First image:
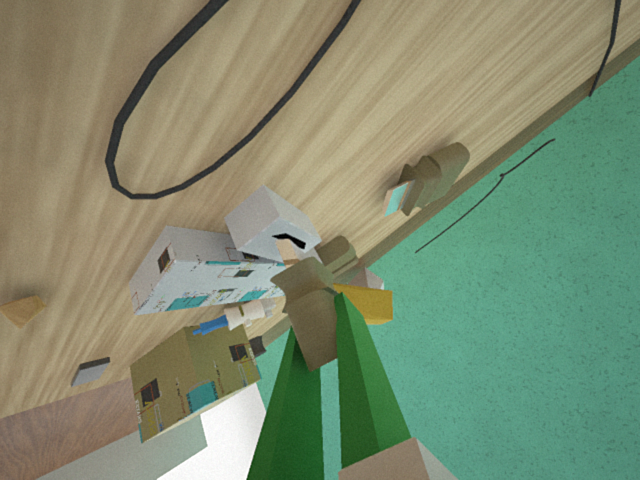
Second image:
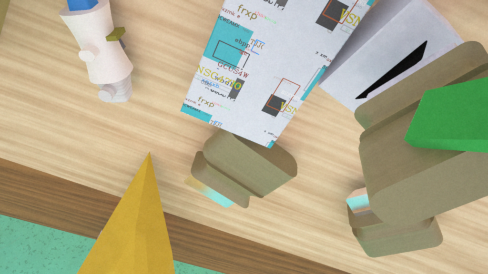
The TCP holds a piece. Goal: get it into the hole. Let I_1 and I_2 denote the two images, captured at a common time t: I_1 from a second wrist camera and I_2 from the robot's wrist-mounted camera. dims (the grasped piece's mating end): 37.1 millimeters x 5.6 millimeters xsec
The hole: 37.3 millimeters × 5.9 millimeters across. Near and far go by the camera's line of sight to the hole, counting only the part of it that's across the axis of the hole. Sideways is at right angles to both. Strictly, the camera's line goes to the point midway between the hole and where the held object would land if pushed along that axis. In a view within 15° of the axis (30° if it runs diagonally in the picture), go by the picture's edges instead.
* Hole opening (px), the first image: (293, 241)
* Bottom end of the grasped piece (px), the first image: (293, 248)
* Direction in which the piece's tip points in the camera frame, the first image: [-0.41, -0.81, 0.41]
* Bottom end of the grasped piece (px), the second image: (410, 74)
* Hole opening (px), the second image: (392, 75)
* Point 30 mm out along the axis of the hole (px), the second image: (408, 117)
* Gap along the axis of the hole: 0.76 cm
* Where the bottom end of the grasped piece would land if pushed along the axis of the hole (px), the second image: (406, 65)
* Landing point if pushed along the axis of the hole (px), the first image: (287, 238)
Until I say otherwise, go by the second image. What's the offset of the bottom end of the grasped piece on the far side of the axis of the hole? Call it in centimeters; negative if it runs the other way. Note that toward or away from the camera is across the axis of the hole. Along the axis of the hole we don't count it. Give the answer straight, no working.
-0.21
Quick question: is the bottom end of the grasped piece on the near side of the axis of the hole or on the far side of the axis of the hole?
Near side
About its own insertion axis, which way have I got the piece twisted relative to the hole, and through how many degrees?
Clockwise, through 9.8 degrees.
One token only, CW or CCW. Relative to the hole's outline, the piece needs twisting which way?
CCW
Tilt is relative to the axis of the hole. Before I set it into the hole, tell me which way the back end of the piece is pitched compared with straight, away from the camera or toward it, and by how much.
Toward the camera by 2.8°
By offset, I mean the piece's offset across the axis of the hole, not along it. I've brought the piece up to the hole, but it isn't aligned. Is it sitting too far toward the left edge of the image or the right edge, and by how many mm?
The right edge, 6.3 mm
